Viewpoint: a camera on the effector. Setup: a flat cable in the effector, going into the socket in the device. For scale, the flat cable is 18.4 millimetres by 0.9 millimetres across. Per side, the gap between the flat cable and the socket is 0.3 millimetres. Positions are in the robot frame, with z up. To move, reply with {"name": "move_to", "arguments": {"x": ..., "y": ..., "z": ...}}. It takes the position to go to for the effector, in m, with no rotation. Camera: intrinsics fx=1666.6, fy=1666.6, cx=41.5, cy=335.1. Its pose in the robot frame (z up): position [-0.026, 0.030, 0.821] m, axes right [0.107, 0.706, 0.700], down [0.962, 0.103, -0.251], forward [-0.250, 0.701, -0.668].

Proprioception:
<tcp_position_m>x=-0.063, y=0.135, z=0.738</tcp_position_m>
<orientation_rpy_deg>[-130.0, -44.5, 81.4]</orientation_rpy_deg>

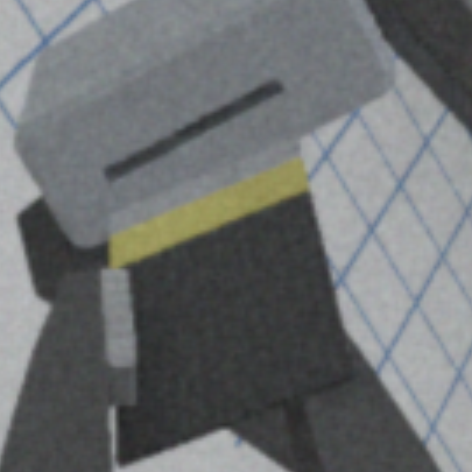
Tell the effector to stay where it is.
{"name": "move_to", "arguments": {"x": -0.063, "y": 0.135, "z": 0.738}}
